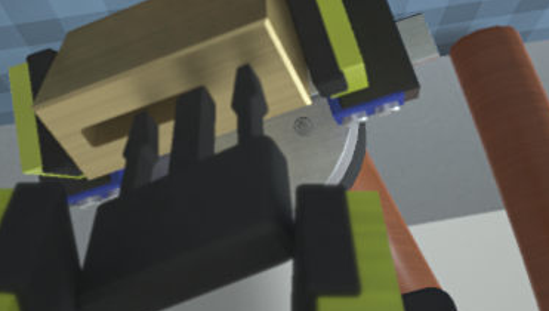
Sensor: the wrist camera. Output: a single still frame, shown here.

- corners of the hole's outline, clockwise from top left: (78, 129), (204, 84), (216, 104), (93, 148)
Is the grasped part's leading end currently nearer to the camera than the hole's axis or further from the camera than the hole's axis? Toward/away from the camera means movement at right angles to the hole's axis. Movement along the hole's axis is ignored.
nearer
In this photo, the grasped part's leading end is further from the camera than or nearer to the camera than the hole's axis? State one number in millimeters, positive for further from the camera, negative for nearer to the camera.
-8.5
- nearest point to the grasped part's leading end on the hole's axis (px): (144, 126)
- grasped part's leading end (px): (196, 99)
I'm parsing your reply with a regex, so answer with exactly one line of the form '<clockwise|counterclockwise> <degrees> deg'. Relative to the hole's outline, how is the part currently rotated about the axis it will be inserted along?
counterclockwise 3.9 deg
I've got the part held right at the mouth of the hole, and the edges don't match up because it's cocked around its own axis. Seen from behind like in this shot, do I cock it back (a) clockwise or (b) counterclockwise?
a
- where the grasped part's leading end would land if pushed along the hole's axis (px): (197, 90)
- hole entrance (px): (146, 117)
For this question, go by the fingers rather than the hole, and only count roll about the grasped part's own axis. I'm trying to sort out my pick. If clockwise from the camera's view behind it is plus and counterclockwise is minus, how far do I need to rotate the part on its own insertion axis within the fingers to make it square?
28.3°
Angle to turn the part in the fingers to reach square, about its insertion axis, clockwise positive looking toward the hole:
+28.3°
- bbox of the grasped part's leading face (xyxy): [133, 62, 261, 133]
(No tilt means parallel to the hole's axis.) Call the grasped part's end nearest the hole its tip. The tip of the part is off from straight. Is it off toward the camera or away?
away
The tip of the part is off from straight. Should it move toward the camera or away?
toward
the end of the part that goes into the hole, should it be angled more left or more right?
right
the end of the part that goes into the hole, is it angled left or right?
left
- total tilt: 2.5°
